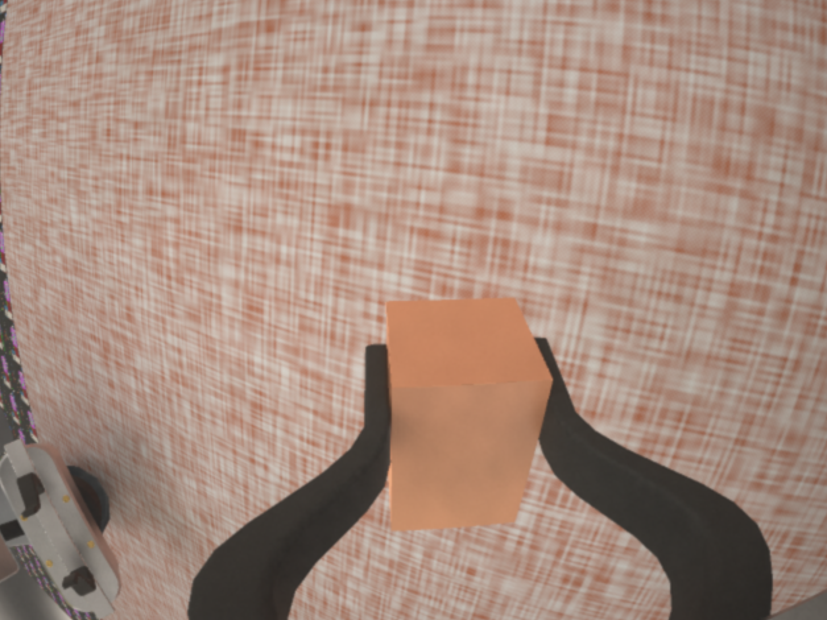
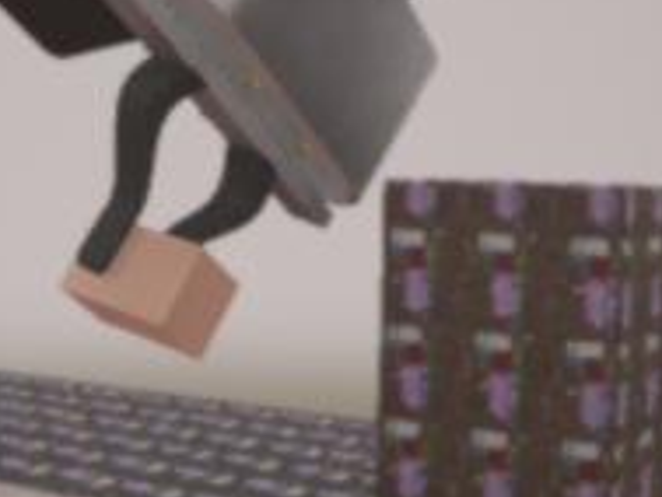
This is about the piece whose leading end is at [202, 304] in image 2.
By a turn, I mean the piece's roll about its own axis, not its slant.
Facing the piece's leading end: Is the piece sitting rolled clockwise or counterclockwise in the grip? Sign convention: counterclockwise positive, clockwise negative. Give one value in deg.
-1
